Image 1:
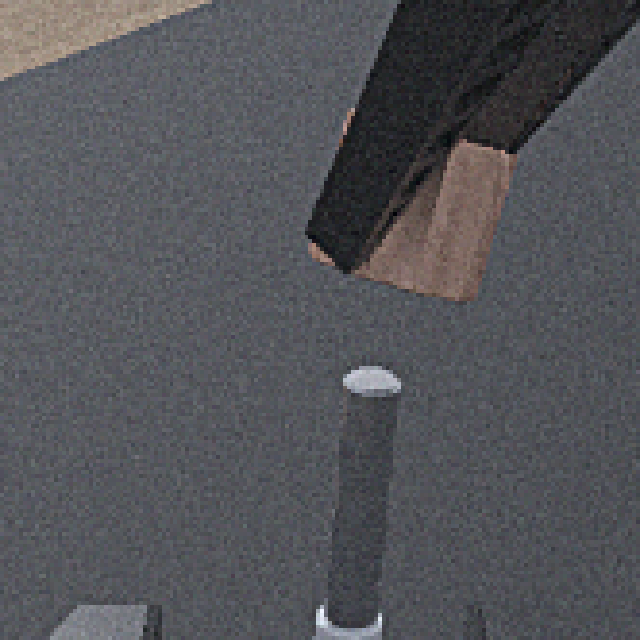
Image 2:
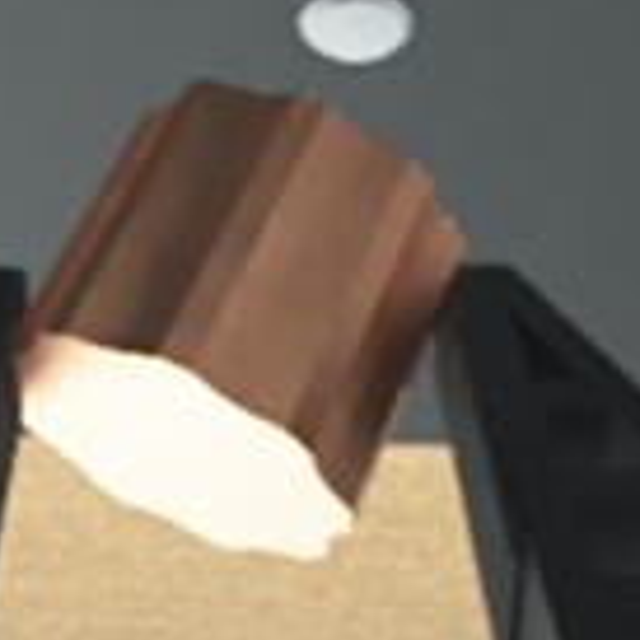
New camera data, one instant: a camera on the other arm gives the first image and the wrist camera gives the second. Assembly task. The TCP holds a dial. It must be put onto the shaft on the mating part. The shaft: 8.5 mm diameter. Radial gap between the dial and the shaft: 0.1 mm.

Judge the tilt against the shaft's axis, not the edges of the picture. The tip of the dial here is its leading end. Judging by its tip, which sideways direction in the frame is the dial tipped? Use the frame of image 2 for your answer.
Right

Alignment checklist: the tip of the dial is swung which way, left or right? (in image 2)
right

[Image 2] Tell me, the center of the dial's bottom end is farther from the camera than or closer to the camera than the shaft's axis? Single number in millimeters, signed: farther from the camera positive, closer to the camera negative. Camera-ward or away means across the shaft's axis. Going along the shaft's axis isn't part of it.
0.8

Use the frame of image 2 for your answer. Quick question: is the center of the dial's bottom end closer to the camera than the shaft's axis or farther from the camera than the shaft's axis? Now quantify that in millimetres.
Farther, 0.8 mm

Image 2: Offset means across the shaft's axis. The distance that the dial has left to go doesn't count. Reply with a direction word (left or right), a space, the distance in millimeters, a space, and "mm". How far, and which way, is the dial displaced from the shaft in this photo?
left 3.9 mm
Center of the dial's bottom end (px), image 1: (391, 278)
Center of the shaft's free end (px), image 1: (373, 378)
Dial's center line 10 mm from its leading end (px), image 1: (410, 211)
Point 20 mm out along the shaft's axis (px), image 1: (385, 253)
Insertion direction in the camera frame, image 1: [-0.06, 0.88, 0.47]
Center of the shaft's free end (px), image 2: (356, 32)
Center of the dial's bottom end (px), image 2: (299, 195)
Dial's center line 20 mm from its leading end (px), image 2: (179, 431)
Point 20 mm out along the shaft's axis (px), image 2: (353, 256)
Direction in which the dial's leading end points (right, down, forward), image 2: [0.42, -0.73, 0.54]
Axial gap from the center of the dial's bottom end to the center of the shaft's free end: 14.6 mm
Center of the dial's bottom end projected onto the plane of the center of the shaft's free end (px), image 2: (305, 37)
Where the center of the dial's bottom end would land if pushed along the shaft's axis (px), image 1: (382, 367)
